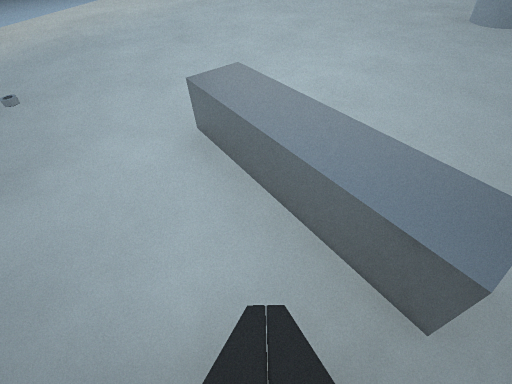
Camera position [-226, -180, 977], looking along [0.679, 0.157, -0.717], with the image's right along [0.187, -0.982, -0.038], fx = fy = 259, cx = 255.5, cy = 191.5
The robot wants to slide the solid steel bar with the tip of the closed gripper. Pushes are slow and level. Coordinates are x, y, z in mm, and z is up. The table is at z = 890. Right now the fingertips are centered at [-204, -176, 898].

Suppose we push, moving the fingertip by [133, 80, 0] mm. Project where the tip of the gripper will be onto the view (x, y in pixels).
[181, 97]

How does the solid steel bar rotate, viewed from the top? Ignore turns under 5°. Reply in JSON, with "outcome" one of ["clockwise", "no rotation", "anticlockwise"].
{"outcome": "no rotation"}

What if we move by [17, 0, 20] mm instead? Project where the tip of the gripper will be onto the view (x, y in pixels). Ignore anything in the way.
[276, 239]

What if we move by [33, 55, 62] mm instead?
[47, 42]

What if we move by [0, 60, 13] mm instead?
[54, 276]

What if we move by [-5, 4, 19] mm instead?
[242, 327]

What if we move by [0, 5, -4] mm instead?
[251, 333]
